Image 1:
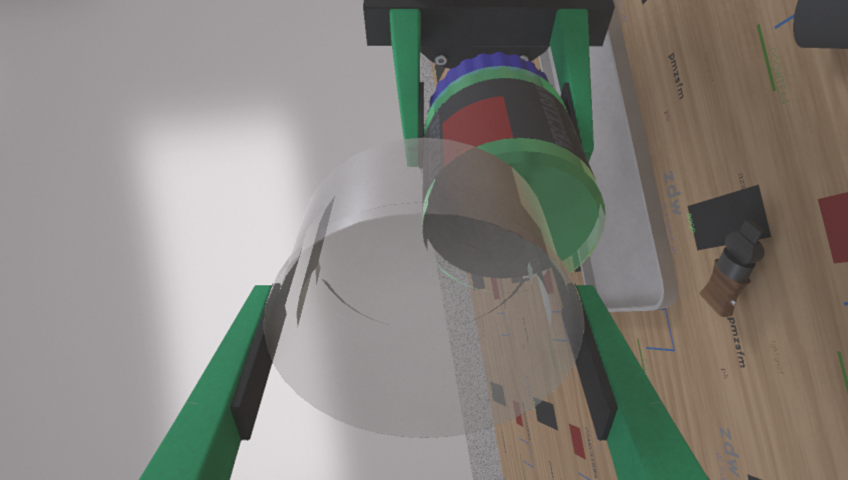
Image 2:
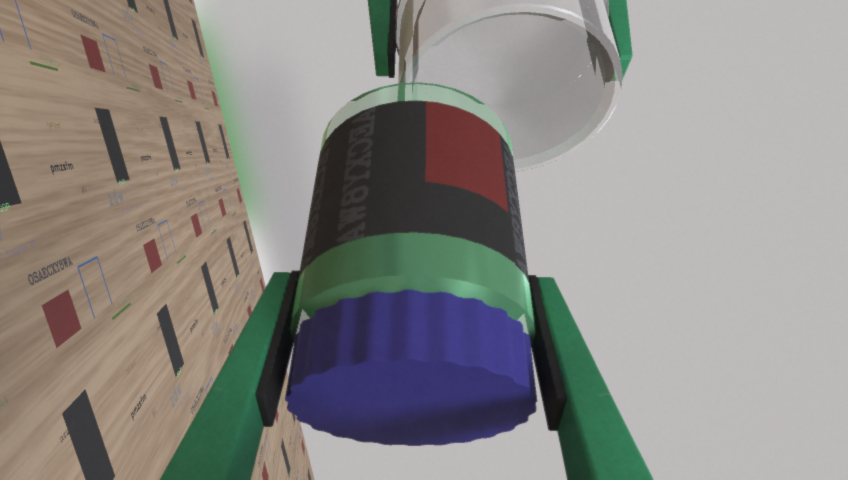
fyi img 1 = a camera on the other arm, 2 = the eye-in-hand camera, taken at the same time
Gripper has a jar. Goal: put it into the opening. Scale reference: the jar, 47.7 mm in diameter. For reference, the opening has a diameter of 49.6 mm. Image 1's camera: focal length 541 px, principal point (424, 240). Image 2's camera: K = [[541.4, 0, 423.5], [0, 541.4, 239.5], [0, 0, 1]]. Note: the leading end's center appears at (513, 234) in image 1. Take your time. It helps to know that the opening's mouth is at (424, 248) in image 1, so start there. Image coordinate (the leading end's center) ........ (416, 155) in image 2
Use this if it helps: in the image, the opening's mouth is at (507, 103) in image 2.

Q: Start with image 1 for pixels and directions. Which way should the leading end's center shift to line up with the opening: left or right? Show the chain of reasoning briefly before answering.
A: Leading end at (513, 234), opening at (424, 248)
Gap along the axis ≈ 13.2 mm
Pushed straight in, it lands at (521, 266)
Its miss has a component of 94.3 px right
Scale that way ≈ 4.22 px/mm
Offset = 94.3 / 4.22 = 22.3 mm
Answer: left
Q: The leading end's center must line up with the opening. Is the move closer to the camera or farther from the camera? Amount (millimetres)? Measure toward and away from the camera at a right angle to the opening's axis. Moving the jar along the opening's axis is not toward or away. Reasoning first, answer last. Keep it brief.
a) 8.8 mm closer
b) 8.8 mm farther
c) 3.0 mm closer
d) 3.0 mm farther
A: Image 1: leading end at (513, 234), opening at (424, 248)
Image 2: leading end at (416, 155), opening at (507, 103)
Let g be the gap along the axis, d the offset away from image 1's camera, and s the offset to the right in image 1
s ≈ 22.3 mm
In image 1 it looks 3.7 mm out along the axis: 0.61 g - 0.79 d + 0.12 s = 3.7
In image 2 it looks 9.0 mm out along the axis: 0.7 g + 0.66 d - 0.27 s = 9.0
Solving: g = 13.1 mm, d = 8.8 mm
Answer: a
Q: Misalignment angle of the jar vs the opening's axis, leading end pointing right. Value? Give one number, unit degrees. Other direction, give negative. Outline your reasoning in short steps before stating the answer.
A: Leading end at (513, 234)
50 mm back along its center line: (495, 137)
If it were straight, that would be at (493, 147)
The difference has a component of 2.6 px right
At about 3.03 px/mm, that's 2.6 / 3.03 = 0.9 mm
Its tail end leans asin(0.9 / 50) = 1° that way, so its leading end points left
Answer: -1
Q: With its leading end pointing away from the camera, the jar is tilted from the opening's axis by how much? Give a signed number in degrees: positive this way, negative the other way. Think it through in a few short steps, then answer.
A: Leading end at (513, 234)
50 mm back along its center line: (495, 137)
If it were straight, that would be at (493, 147)
The difference has a component of 9.3 px closer to the camera
At about 2.72 px/mm, that's 9.3 / 2.72 = 3.4 mm
Its tail end leans asin(3.4 / 50) = 4° that way, so its leading end points farther from the camera
Answer: +4
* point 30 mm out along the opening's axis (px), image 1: (424, 183)
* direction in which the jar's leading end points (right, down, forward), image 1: [-0.01, 0.65, -0.76]
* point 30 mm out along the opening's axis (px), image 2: (518, 196)
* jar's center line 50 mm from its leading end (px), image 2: (413, 333)
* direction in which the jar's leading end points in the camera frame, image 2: [0.01, -0.81, 0.59]
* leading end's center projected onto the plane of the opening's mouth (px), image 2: (417, 117)
